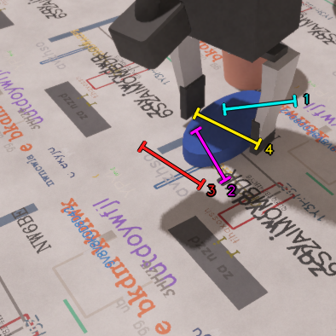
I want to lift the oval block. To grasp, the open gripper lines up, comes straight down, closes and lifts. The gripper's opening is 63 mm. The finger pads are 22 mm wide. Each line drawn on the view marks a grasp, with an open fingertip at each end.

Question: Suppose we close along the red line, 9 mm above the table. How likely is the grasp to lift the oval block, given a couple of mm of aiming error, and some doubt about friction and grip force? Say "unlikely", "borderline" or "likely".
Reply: unlikely
